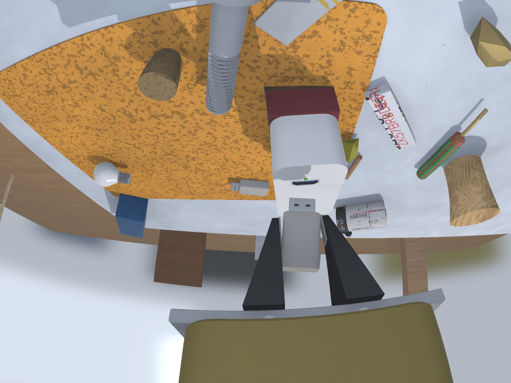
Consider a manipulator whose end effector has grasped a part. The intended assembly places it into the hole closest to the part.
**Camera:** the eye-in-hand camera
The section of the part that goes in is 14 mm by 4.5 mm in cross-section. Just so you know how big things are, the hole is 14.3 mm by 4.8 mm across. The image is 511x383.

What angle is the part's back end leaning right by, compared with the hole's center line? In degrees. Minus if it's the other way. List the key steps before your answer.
Tip at (302, 200)
30 mm back along its center line: (300, 253)
If it were straight, that would be at (306, 254)
The difference has a component of 5.9 px left
At about 1.98 px/mm, that's 5.9 / 1.98 = 3.0 mm
Its back end leans asin(3.0 / 30) = 6° that way, so its tip points right
So: -6
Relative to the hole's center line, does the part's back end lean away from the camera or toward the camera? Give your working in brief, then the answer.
If it were straight, the part would be seen about 69° from end-on
It's seen about 63° from end-on
Its back end leans 69 - 63 = 6° toward the camera, so its tip points away from the camera
So: toward
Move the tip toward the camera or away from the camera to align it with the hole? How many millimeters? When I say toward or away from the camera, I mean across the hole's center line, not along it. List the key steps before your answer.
Tip at (302, 200), hole at (305, 182)
Gap along the axis ≈ 10.9 mm
Pushed straight in, it lands at (300, 181)
Its miss has a component of 1.4 px toward the camera
Scale that way ≈ 0.76 px/mm
Offset = 1.4 / 0.76 = 1.8 mm
So: away, 1.8 mm
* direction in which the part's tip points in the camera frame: [0.09, -0.88, 0.47]
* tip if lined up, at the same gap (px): (307, 200)
